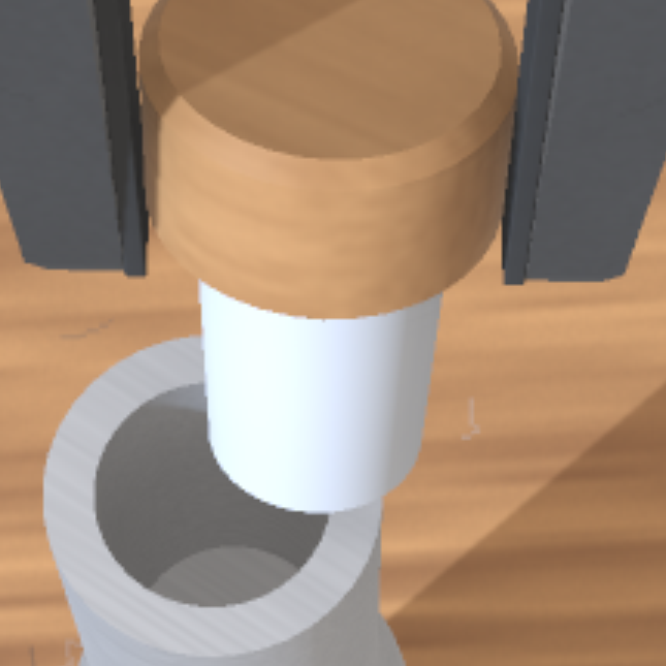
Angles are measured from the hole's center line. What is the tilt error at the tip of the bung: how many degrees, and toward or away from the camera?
18.8° toward the camera
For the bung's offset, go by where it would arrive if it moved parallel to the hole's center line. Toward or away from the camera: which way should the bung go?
Toward the camera
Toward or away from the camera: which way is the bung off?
Away from the camera
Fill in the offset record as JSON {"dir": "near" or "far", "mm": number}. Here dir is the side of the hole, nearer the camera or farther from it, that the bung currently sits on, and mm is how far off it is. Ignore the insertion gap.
{"dir": "far", "mm": 2.4}
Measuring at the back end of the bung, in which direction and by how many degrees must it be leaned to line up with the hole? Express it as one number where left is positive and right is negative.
+3.8°
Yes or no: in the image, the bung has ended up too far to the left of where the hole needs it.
No
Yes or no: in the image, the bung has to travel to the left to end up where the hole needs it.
Yes
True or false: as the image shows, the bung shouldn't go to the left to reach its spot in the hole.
False
